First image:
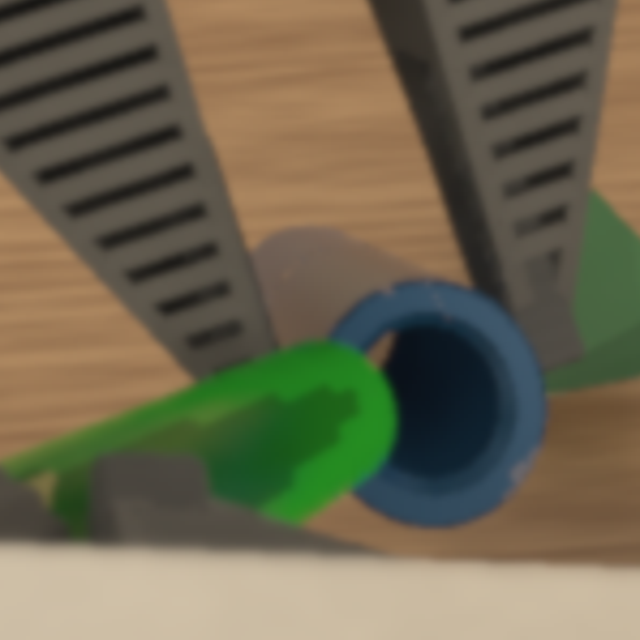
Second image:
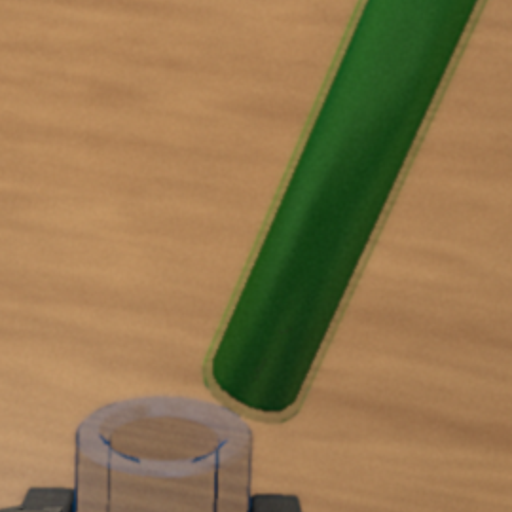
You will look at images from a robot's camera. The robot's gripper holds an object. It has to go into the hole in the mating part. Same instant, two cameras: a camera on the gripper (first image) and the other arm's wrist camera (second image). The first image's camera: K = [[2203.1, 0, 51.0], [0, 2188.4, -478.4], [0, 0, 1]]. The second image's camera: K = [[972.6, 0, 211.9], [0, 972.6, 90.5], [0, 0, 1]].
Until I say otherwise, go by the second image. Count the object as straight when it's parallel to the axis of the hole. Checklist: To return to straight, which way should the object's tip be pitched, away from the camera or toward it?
The tip should be pitched 7.0° toward the camera.

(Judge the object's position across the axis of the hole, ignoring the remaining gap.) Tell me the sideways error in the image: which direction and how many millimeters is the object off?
Right, 8.1 mm

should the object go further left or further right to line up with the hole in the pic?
further left

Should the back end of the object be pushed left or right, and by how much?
Left, 19.8°

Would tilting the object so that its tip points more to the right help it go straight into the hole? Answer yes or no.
yes

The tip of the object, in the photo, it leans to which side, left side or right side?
left

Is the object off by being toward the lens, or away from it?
Toward the lens, 2.5 mm.

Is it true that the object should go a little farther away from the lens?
Yes

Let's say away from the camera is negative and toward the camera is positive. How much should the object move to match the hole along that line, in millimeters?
-2.5 mm
